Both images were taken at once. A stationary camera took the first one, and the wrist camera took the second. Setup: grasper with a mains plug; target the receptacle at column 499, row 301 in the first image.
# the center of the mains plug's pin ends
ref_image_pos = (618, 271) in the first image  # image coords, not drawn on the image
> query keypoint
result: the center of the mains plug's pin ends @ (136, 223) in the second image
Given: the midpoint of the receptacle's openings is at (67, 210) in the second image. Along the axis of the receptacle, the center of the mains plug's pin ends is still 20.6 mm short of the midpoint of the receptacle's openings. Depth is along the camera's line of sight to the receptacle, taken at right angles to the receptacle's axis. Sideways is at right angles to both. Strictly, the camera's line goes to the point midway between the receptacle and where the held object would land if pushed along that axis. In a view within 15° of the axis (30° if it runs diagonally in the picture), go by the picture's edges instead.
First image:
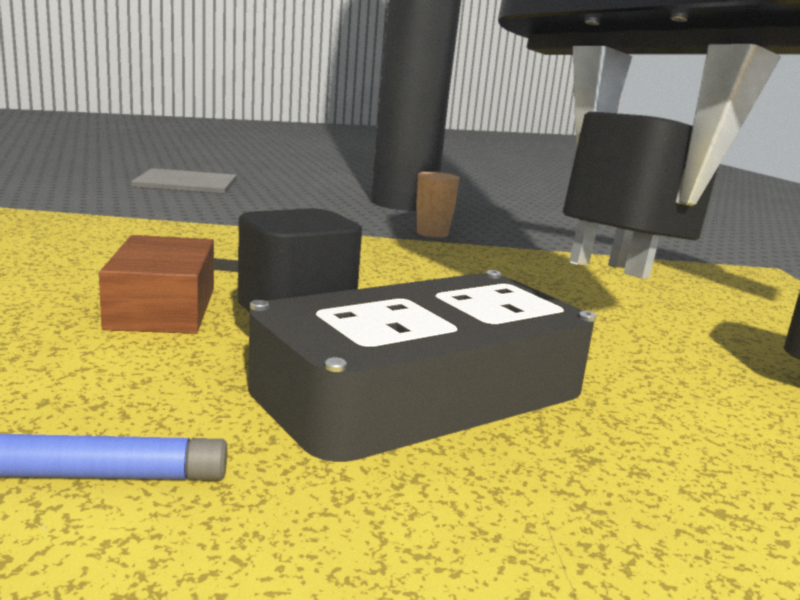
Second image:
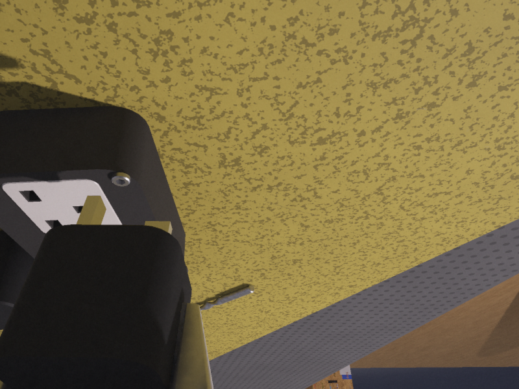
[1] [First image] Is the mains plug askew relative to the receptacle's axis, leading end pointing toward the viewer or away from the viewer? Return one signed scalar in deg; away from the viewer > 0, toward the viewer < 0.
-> -9
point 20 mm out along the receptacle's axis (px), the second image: (57, 256)
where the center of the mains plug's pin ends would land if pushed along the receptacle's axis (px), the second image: (142, 172)

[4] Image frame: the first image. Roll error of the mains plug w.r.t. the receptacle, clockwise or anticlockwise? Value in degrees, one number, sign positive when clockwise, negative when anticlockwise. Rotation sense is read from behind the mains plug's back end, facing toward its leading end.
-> 0

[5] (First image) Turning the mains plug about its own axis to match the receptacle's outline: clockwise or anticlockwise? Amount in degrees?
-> 0°
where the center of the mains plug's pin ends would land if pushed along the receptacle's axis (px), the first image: (608, 325)

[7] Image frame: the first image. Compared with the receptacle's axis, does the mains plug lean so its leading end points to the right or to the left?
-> left

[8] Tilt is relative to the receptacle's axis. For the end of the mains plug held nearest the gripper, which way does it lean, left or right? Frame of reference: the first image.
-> right

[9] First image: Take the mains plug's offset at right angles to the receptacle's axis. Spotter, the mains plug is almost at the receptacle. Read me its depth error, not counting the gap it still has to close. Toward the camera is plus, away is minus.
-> +6.2 mm

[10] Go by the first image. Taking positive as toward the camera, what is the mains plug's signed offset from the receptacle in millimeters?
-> +6.2 mm
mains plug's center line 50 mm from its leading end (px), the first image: (652, 131)

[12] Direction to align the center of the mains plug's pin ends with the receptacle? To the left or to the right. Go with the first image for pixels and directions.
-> left

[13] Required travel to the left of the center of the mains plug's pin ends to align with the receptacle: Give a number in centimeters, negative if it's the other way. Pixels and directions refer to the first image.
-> 4.13

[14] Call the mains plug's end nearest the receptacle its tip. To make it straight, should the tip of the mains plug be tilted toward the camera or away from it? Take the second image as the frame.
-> The tip should be tilted 7° toward the camera.

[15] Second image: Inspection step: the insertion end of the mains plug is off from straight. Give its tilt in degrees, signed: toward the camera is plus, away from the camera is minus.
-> -7°
